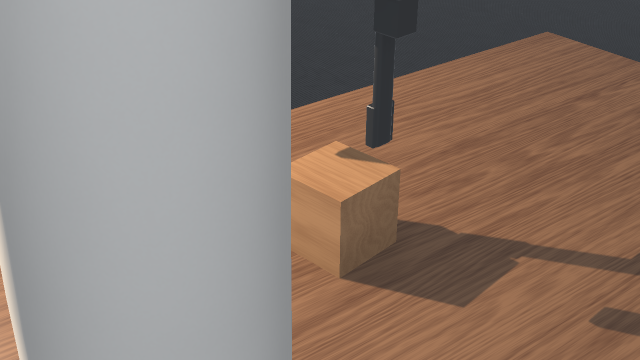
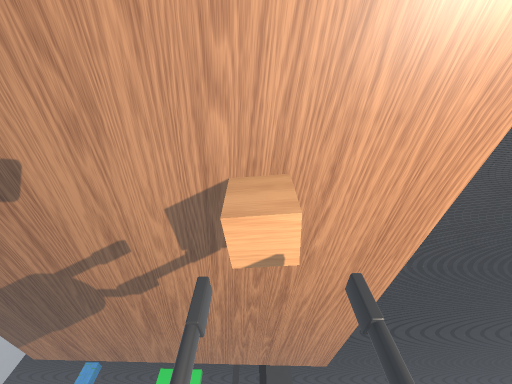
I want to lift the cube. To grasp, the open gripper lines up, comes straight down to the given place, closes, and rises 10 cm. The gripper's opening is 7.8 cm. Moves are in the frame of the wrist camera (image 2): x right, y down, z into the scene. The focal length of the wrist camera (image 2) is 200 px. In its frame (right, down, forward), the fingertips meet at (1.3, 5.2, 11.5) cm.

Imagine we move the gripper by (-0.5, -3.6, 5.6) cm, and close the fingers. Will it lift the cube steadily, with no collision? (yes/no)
yes

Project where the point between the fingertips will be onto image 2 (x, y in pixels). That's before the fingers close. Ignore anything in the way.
(264, 210)
